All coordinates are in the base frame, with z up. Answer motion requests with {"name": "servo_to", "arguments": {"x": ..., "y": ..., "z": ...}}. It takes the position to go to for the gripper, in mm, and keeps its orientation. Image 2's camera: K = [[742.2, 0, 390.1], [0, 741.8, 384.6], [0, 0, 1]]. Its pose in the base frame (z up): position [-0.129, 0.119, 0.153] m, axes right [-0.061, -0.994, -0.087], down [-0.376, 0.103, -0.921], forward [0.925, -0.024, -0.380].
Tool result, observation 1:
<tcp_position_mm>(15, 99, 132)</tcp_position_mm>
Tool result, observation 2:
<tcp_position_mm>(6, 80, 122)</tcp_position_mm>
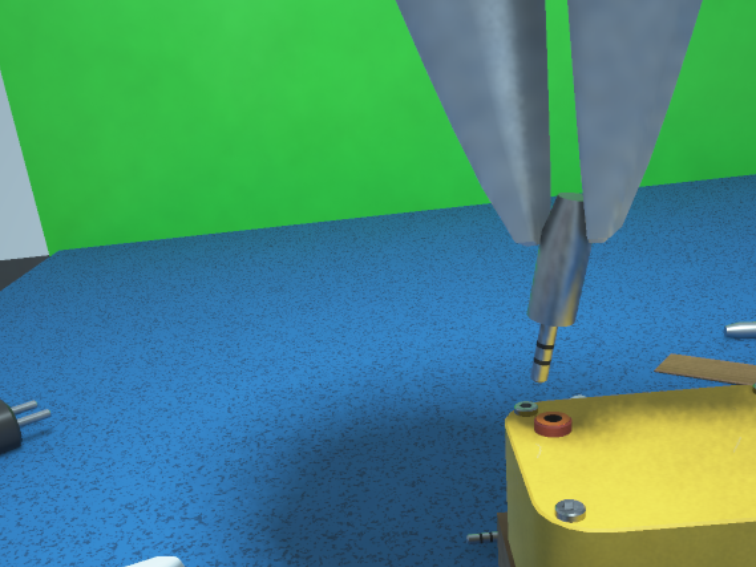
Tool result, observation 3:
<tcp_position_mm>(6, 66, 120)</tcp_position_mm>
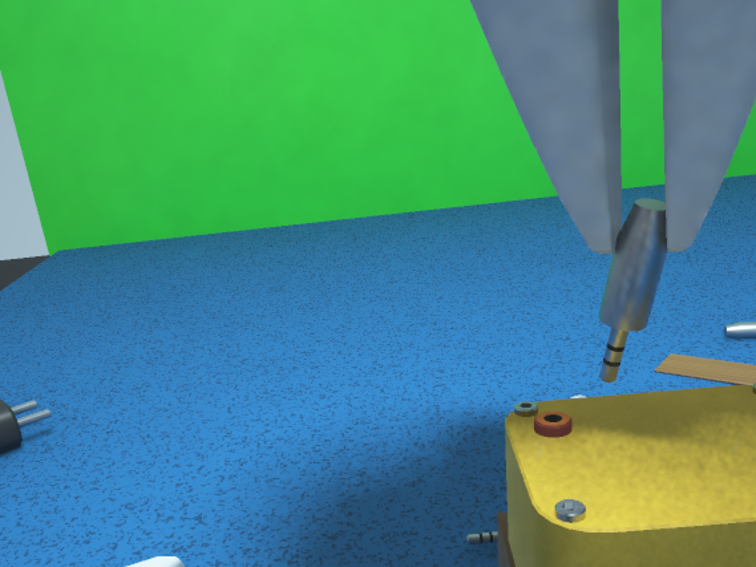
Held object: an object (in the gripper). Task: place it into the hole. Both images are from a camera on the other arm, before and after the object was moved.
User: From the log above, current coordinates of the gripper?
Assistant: (6, 66, 120)
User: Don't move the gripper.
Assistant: {"name": "servo_to", "arguments": {"x": 6, "y": 66, "z": 120}}
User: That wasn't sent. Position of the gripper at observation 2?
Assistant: (6, 80, 122)
